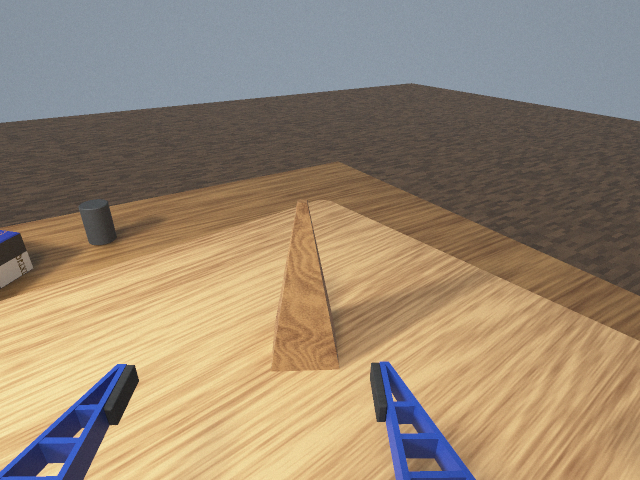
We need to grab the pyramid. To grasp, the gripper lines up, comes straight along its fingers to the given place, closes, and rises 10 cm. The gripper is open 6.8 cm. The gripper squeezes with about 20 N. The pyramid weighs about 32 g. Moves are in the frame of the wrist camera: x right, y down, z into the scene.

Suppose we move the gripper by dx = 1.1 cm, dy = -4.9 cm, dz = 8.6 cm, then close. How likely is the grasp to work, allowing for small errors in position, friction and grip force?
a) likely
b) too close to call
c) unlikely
b
